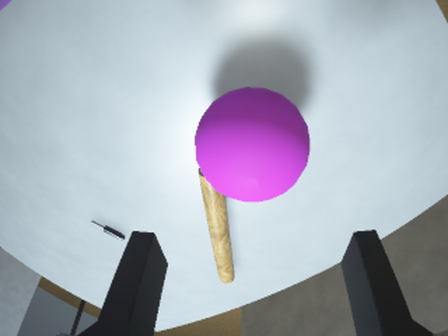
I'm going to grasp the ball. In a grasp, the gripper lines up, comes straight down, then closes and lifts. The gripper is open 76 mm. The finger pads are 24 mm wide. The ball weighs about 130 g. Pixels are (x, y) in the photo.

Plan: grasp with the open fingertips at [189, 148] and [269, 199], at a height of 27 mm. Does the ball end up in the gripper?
No
